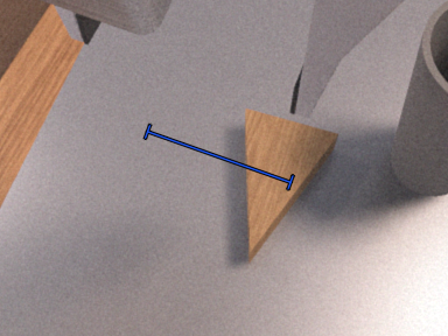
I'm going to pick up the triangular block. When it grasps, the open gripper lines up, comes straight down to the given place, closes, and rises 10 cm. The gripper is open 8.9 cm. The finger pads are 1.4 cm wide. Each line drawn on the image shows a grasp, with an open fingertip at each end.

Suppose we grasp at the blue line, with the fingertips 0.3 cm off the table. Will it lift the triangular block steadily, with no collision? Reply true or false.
false
